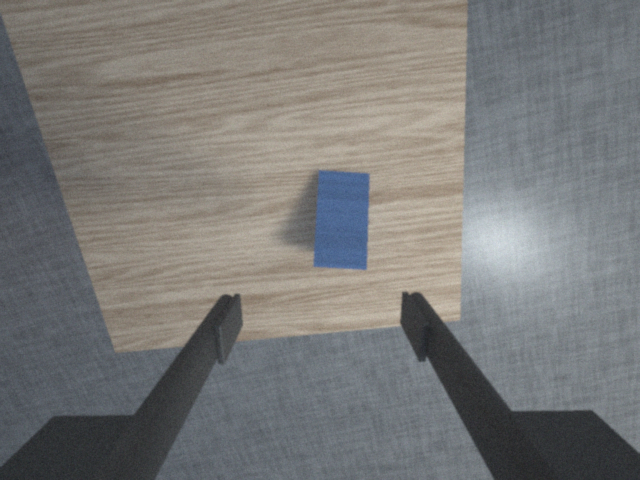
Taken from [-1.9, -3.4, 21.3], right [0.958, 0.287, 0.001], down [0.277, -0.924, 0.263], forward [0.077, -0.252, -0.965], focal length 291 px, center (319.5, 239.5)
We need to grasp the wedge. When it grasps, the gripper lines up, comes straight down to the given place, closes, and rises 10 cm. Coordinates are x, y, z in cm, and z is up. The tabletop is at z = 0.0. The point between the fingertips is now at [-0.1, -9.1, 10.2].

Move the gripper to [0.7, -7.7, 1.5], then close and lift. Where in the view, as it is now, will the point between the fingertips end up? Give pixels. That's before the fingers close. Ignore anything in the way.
[338, 232]

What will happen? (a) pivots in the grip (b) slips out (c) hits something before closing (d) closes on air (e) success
e

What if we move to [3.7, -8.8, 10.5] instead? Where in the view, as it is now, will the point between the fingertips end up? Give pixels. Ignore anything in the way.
[409, 330]

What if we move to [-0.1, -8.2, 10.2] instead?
[327, 289]

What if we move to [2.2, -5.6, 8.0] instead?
[390, 232]

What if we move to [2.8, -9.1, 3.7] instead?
[363, 270]
